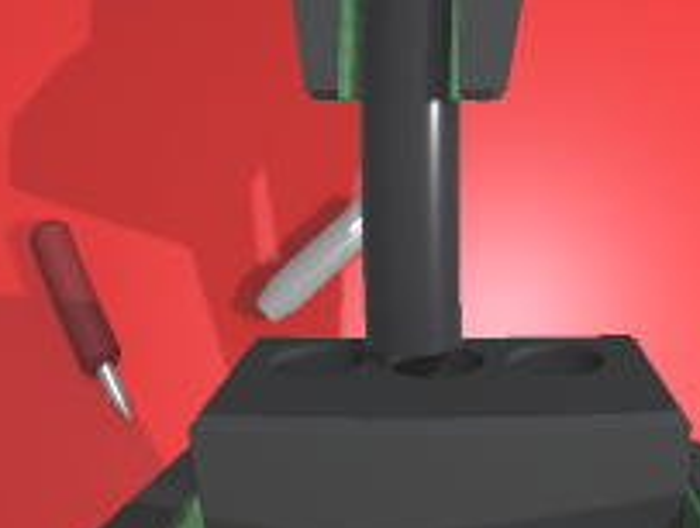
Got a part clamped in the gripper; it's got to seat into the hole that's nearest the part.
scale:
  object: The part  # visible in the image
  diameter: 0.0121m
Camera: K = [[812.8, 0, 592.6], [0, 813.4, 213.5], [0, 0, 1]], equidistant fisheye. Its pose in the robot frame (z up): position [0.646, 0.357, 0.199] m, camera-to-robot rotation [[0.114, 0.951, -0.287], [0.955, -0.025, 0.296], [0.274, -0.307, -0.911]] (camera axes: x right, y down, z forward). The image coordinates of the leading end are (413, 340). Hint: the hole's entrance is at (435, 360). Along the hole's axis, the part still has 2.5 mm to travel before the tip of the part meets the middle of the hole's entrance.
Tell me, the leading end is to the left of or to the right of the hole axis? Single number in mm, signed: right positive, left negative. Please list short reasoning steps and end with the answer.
Leading end at (413, 340), hole at (435, 360)
Gap along the axis ≈ 2.5 mm
Pushed straight in, it lands at (414, 359)
Its miss has a component of 21.0 px left
Scale that way ≈ 7.92 px/mm
Offset = 21.0 / 7.92 = 2.7 mm
Answer: -2.7

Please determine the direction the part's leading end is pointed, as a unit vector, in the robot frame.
[0.89, 0.00, -0.46]

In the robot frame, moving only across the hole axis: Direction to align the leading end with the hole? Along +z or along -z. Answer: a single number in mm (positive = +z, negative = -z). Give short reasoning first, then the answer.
Move right ≈ 2.7 mm, along [0.04, 1.00, 0.08]
Move to the far side ≈ -0.8 mm, along [-0.46, 0.09, -0.89]
z: 2.7 × 0.08 + -0.8 × -0.89 = 0.9 mm
Answer: 0.9

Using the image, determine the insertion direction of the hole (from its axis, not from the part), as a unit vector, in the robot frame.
[0.89, 0.00, -0.46]

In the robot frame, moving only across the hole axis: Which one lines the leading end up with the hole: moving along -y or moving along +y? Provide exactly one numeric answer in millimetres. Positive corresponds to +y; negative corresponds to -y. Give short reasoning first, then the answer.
Move right ≈ 2.7 mm, along [0.04, 1.00, 0.08]
Move to the far side ≈ -0.8 mm, along [-0.46, 0.09, -0.89]
y: 2.7 × 1.0 + -0.8 × 0.09 = 2.6 mm
Answer: 2.6
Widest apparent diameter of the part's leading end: 96 px
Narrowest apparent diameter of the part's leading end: 30 px
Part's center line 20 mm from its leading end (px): (410, 181)
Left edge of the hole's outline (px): (386, 361)
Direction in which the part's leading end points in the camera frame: [-0.02, 0.99, 0.16]
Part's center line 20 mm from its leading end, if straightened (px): (410, 181)
